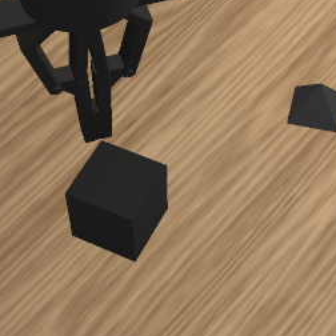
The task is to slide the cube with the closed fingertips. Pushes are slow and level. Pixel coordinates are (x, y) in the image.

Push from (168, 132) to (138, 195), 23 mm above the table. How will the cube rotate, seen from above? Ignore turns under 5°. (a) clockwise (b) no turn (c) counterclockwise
a

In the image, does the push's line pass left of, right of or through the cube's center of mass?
Right of it

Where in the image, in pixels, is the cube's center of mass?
(118, 201)

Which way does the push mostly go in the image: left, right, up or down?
down
